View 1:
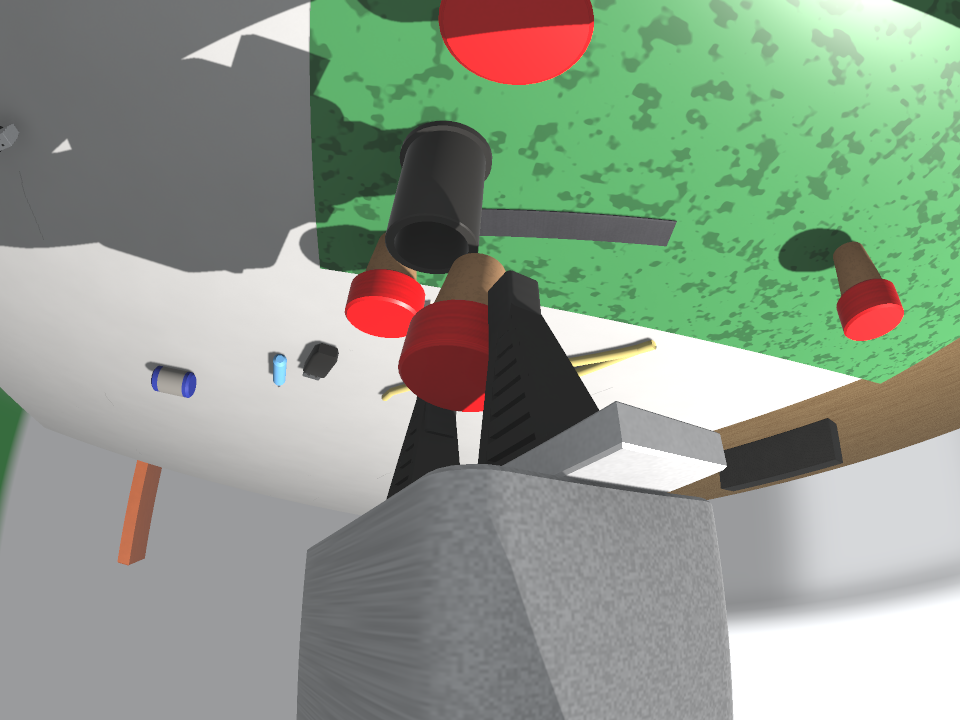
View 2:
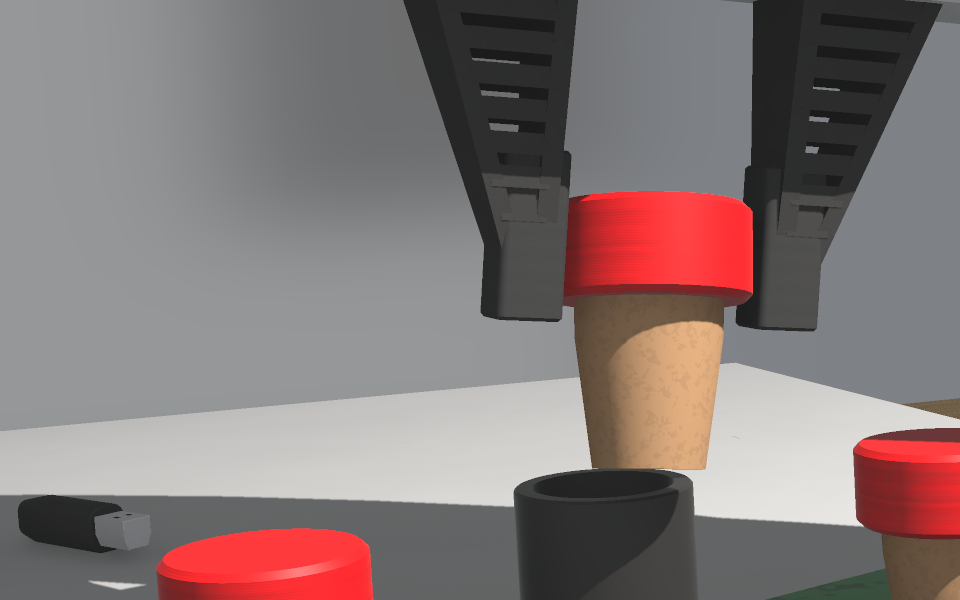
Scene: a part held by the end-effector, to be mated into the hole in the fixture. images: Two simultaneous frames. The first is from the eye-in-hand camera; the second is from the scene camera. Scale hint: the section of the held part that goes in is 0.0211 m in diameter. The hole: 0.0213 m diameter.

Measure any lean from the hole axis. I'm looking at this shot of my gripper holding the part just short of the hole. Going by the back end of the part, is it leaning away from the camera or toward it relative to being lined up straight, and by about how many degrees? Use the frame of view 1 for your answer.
Toward the camera, 10°

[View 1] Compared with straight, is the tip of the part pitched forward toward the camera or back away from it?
The tip is pitched back away from the camera.

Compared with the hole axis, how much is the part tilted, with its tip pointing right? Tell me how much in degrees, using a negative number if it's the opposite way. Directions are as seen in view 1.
+5

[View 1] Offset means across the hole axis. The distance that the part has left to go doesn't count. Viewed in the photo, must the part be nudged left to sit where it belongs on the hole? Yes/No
Yes

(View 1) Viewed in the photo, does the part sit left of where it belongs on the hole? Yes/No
No

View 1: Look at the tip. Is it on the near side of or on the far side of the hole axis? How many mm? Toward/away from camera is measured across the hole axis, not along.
4.6 mm to the far side

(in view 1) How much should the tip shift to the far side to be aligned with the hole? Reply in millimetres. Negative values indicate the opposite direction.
-4.6
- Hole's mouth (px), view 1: (431, 246)
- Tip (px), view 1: (478, 274)
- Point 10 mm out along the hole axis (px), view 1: (426, 274)
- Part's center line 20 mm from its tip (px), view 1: (468, 326)
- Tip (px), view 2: (648, 468)
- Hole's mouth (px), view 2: (602, 483)
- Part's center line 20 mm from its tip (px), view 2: (648, 327)
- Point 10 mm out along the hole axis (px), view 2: (599, 417)
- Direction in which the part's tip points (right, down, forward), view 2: [-0.01, 0.99, -0.10]
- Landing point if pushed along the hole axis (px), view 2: (650, 499)
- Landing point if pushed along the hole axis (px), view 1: (479, 262)
